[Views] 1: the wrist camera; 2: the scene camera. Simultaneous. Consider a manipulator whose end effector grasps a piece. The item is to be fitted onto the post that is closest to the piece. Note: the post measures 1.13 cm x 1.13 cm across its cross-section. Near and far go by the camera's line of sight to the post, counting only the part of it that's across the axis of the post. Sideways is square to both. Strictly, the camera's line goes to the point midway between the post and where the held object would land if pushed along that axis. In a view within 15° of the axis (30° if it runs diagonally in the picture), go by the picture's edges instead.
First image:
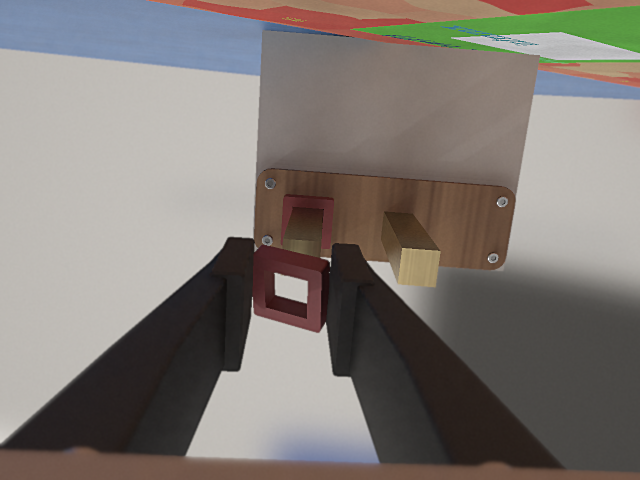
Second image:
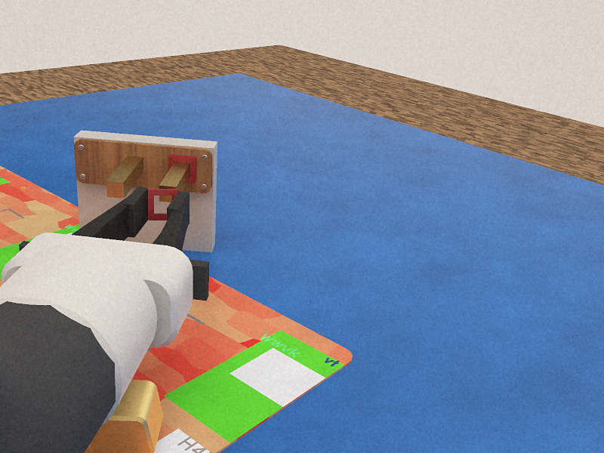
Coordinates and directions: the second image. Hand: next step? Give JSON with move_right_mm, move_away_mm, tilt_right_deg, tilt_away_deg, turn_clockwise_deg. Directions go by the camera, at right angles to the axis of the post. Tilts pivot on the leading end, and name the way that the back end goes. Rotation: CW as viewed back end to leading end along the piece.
{"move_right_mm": -0.1, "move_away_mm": 0.9, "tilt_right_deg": -10, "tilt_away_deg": 25, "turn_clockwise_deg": 0}
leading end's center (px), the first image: (295, 282)
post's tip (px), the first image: (300, 258)
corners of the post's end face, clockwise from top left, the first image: (282, 238), (321, 241), (318, 278), (280, 275)
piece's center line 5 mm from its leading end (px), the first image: (287, 292)
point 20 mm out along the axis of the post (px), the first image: (297, 281)
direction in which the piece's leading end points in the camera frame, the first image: [0.37, -0.47, 0.80]
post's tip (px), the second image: (167, 194)
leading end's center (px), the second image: (162, 204)
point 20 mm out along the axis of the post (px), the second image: (161, 205)
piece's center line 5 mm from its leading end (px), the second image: (163, 204)
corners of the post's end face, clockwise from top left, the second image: (159, 185), (176, 186), (176, 202), (159, 201)
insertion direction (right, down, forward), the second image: [0.04, -0.41, 0.91]
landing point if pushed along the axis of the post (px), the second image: (168, 193)
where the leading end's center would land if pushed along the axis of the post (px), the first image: (299, 260)
